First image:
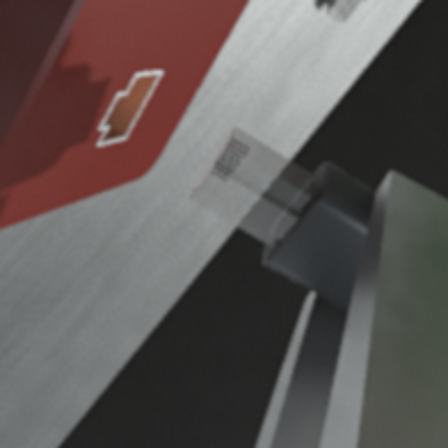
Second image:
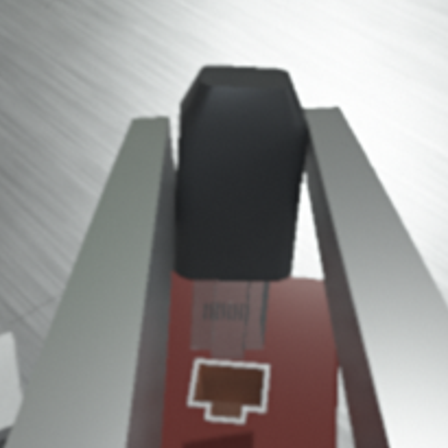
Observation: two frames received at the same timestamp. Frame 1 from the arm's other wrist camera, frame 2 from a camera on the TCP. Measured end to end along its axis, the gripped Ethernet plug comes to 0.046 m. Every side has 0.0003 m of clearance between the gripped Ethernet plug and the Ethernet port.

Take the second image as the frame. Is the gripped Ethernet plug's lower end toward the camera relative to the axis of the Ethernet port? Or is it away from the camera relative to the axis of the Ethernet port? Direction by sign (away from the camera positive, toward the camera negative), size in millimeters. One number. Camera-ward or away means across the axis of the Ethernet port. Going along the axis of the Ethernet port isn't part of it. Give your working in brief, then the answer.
The second image: tip at (226,336), Ethernet port at (229,385)
The first image: tip at (212,162), Ethernet port at (130,107)
Let g be the gap along the axis, d the offset away from the second image's camera, and s the offset to the right in the second image
s ≈ 0.3 mm
In the second image it looks 7.4 mm out along the axis: 0.43 g + 0.9 d = 7.4
In the first image it looks 14.2 mm out along the axis: 0.93 g + 0.29 d + 0.21 s = 14.2
Solving: g = 14.8 mm, d = 1.1 mm
Answer: 1.1
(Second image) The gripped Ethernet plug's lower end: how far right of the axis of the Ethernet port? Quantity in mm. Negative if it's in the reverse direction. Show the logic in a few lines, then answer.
Tip at (226,336), Ethernet port at (229,385)
Gap along the axis ≈ 14.8 mm
Pushed straight in, it lands at (230,378)
Its miss has a component of 1.7 px right
Scale that way ≈ 5.69 px/mm
Offset = 1.7 / 5.69 = 0.3 mm
Answer: 0.3
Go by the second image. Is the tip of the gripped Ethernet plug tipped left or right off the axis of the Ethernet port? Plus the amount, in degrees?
left, 8°
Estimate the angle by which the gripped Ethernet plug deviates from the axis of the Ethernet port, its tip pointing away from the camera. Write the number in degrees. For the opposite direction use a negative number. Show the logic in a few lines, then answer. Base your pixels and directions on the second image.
Tip at (226,336)
30 mm back along its center line: (238,175)
If it were straight, that would be at (214,224)
The difference has a component of 55.2 px away from the camera
At about 5.54 px/mm, that's 55.2 / 5.54 = 10.0 mm
Its rear end leans asin(10.0 / 30) = 19° that way, so its tip points toward the camera
Answer: -19
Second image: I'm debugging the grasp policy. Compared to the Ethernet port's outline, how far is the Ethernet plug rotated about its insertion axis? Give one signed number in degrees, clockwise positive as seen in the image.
-9°
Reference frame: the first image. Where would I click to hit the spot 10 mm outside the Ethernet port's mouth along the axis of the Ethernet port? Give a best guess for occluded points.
(183,144)
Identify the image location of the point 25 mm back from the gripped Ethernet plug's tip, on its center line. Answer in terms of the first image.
(344,241)
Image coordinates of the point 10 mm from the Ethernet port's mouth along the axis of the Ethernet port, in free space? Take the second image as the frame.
(226,357)
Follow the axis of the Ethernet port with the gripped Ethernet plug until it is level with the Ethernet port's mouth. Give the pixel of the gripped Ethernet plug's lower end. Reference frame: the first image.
(134,107)
